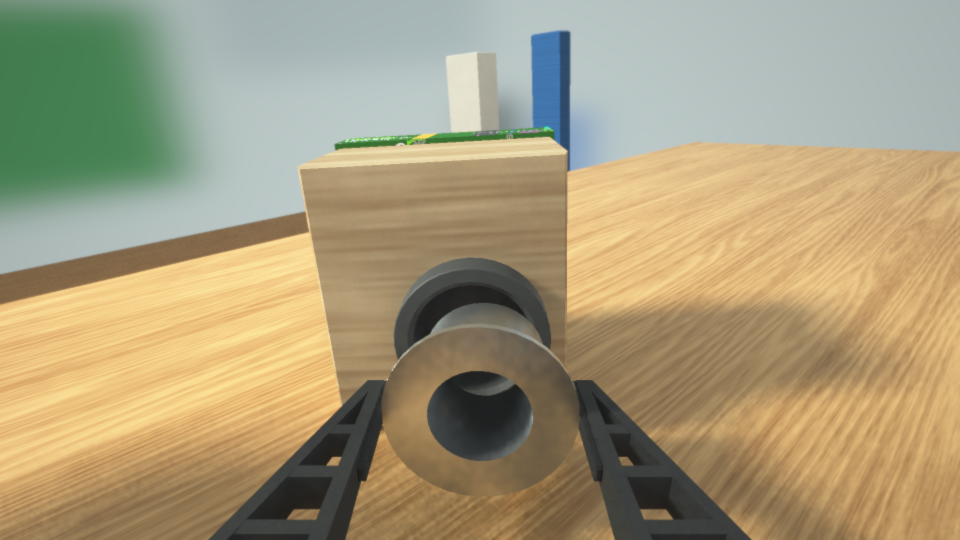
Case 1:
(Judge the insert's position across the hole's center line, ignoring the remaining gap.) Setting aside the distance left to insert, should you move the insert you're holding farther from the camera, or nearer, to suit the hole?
Nearer
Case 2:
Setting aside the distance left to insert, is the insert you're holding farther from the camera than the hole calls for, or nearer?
Farther
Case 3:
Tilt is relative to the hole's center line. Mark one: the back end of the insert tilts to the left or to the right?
left
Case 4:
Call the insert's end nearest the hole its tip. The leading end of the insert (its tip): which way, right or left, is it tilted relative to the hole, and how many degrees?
Right, 2.0°
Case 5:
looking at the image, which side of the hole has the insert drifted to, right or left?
right
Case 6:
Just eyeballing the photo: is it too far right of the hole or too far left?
It's too far right.
